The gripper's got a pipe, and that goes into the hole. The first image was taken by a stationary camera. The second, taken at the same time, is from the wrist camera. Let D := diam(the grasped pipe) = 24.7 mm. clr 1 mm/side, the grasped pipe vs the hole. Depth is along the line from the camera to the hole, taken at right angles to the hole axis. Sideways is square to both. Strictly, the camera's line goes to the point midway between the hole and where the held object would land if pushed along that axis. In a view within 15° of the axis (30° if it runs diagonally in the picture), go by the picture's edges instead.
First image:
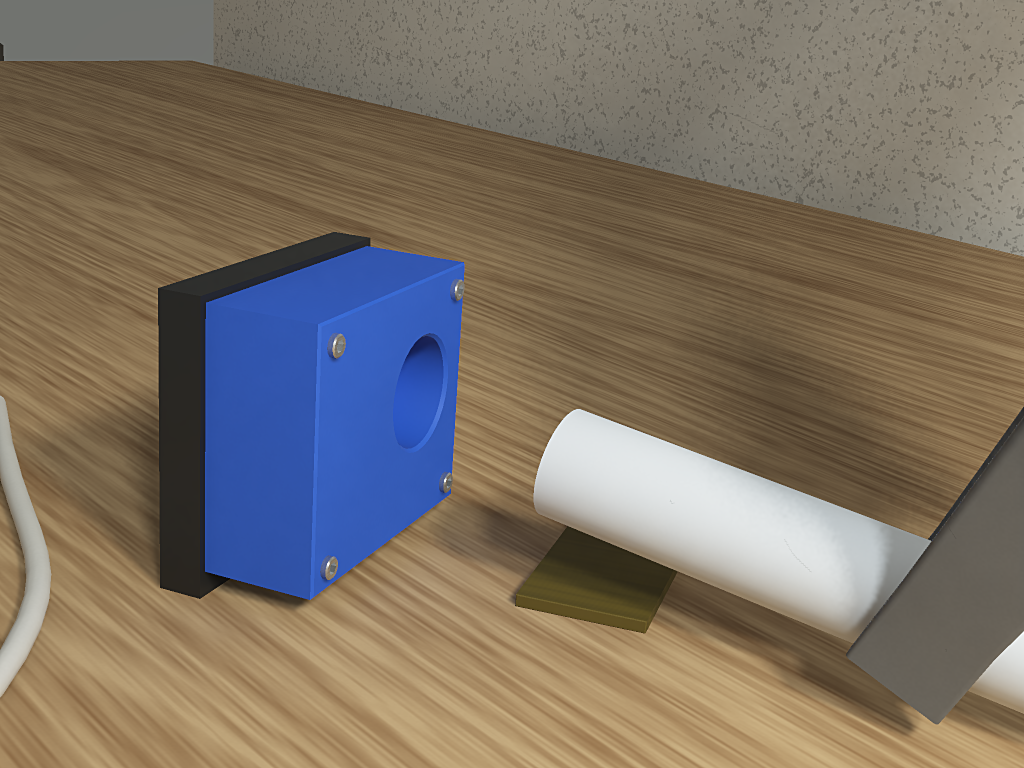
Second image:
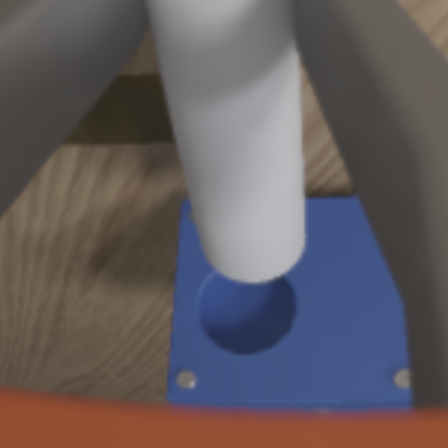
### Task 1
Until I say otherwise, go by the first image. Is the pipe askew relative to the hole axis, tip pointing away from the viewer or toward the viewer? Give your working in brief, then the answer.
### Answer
If it were straight, the pipe would be seen about 72° from end-on
It's seen about 71° from end-on
Its back end leans 72 - 71 = 1° toward the viewer, so its tip points away from the viewer
Answer: Away
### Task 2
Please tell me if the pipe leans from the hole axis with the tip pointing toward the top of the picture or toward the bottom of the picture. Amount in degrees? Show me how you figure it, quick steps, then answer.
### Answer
Tip at (561,462)
50 mm back along its center line: (774,546)
If it were straight, that would be at (786,510)
The difference has a component of 37.0 px toward the bottom of the picture
At about 4.86 px/mm, that's 37.0 / 4.86 = 7.6 mm
Its back end leans asin(7.6 / 50) = 9° that way, so its tip points toward the top of the picture
Answer: 9 deg up
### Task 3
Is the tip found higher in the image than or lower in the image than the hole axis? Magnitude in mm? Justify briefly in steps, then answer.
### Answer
Tip at (561,462), hole at (421,393)
Gap along the axis ≈ 38.4 mm
Pushed straight in, it lands at (404,428)
Its miss has a component of 38.0 px toward the bottom of the picture
Scale that way ≈ 4.35 px/mm
Offset = 38.0 / 4.35 = 8.7 mm
Answer: 8.7 mm lower
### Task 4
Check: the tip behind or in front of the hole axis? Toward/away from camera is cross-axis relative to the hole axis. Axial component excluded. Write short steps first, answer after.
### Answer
The first image: tip at (561,462), hole at (421,393)
The second image: tip at (252,235), hole at (245,305)
Let g be the gap along the axis, d the offset away from the first image's camera, and s the offset downward in the first image
s ≈ 8.7 mm
In the first image it looks 32.9 mm out along the axis: 0.91 g + 0.41 d - 0.01 s = 32.9
In the second image it looks 13.6 mm out along the axis: 0.32 g + 0.75 d + 0.57 s = 13.6
Solving: g = 38.4 mm, d = -4.9 mm
Answer: In front
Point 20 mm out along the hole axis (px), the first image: (500,409)
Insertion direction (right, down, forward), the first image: [-0.92, -0.18, 0.35]
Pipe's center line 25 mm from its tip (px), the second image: (245,180)
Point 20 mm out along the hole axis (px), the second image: (232,284)
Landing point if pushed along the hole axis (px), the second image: (274,284)
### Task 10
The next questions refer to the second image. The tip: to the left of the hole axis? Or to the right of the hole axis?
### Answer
Right
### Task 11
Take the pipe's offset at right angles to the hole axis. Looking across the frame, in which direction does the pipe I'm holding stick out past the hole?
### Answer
To the right.
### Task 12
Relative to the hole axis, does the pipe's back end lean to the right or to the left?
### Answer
Right
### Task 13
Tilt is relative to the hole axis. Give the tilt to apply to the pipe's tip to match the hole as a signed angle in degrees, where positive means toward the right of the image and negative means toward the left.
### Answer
+8°
